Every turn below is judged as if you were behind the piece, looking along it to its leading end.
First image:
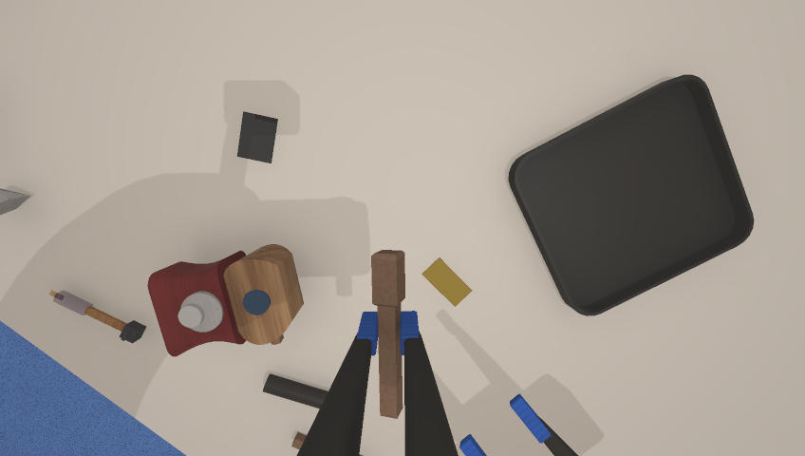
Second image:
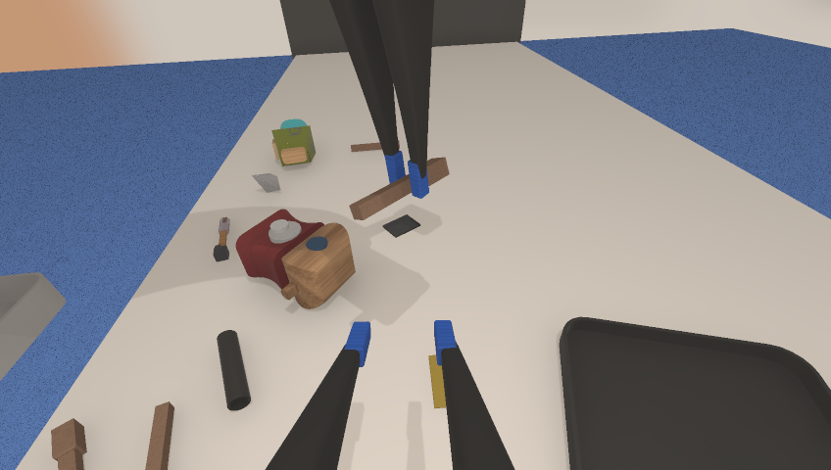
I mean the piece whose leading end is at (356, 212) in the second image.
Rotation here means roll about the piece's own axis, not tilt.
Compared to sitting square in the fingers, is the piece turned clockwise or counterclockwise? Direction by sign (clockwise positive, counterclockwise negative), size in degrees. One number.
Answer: 18
